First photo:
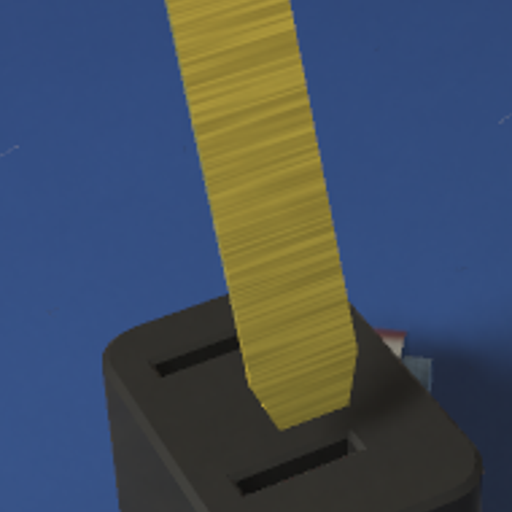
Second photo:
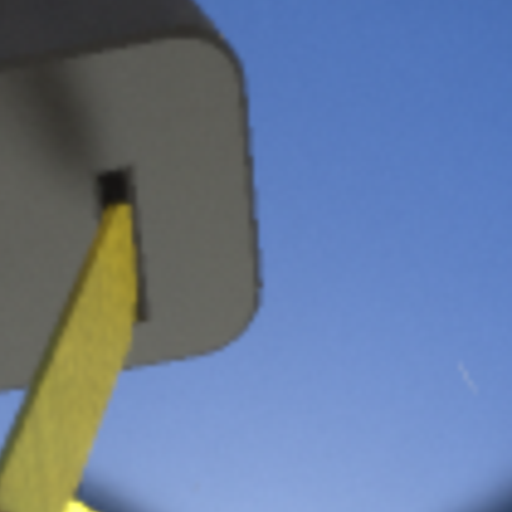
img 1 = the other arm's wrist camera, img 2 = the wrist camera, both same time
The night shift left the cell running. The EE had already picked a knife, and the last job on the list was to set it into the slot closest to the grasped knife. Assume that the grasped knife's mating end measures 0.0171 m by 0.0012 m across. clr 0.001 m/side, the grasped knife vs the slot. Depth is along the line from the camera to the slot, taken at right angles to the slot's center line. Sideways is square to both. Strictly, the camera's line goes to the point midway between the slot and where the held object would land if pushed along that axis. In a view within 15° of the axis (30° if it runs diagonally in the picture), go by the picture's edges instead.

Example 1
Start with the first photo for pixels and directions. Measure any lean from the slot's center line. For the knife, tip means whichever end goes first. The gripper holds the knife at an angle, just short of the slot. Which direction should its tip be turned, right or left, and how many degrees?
Left, 9.3 degrees
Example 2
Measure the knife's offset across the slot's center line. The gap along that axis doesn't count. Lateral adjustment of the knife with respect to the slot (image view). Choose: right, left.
Left
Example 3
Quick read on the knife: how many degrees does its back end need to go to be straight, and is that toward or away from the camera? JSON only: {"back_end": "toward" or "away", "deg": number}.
{"back_end": "toward", "deg": 17.9}
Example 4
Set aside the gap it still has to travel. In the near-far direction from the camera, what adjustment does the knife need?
Move it nearer the camera.
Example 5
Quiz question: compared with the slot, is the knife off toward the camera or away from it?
Away from it
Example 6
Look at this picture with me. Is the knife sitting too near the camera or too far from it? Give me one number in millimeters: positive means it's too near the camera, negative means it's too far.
-1 mm
